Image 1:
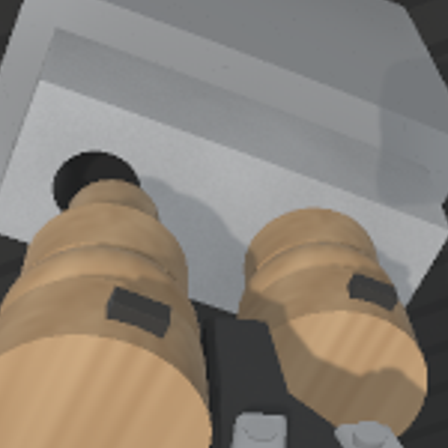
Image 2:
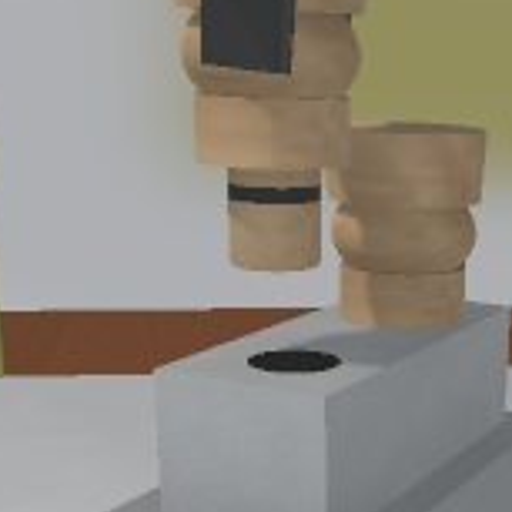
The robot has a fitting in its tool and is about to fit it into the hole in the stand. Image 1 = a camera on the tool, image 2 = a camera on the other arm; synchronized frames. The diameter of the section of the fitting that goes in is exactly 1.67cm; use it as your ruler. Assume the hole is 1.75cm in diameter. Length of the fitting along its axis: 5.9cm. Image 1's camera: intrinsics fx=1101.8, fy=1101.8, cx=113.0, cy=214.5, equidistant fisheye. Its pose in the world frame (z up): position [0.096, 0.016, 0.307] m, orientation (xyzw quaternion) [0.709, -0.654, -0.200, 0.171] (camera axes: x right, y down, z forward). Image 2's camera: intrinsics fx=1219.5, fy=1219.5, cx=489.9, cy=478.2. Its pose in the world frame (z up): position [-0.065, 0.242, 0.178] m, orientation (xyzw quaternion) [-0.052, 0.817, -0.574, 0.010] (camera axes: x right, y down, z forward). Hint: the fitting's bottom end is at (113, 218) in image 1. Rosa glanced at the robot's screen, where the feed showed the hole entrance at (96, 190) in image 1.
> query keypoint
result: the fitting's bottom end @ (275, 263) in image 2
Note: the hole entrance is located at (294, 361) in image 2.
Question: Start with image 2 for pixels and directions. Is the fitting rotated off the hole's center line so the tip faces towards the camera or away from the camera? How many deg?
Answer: 0.2° away
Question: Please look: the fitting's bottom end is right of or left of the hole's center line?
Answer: Left
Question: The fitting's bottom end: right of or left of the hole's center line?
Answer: Left
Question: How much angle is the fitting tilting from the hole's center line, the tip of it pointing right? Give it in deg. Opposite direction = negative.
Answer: +0.2
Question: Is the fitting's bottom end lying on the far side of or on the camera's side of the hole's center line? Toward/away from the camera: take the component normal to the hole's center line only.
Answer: Far side
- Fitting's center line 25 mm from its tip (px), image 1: (103, 296)
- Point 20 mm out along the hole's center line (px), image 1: (88, 244)
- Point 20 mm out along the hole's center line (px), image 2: (293, 254)
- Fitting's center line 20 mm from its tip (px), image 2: (273, 153)
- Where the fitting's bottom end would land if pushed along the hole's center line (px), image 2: (277, 354)
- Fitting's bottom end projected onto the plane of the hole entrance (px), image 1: (118, 173)
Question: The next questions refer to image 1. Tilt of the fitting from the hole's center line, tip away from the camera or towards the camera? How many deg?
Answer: 0.2° away
